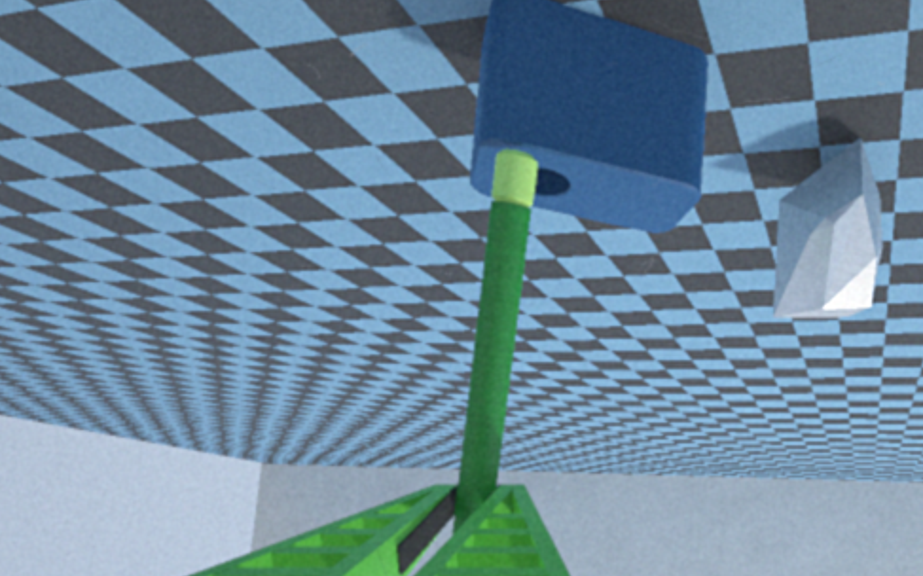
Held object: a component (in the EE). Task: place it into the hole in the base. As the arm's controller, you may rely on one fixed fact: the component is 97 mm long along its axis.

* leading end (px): (517, 154)
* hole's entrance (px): (541, 182)
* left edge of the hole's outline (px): (511, 178)
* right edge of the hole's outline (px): (569, 187)
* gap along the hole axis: 3 mm
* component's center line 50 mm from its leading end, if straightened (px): (495, 408)
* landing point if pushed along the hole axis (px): (519, 138)

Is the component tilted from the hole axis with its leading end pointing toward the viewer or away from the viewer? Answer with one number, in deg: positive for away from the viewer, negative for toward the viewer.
-16

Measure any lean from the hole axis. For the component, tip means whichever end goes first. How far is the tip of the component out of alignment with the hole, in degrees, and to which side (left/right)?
2 degrees, right

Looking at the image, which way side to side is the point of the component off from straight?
Right

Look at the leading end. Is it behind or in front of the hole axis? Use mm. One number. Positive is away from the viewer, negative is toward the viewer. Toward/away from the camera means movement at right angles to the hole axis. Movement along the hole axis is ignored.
-16

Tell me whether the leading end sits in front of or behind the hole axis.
in front
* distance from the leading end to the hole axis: 17 mm
